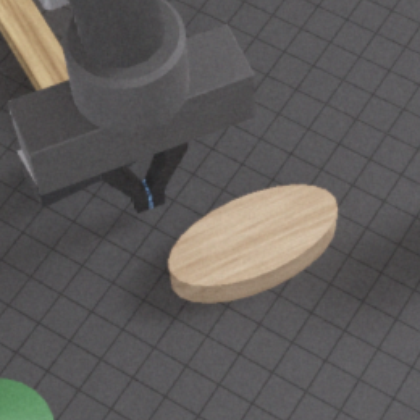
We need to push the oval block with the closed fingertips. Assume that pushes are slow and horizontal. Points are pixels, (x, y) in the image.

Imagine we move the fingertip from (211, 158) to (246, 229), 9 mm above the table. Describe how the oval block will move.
It slides along with almost no turn.
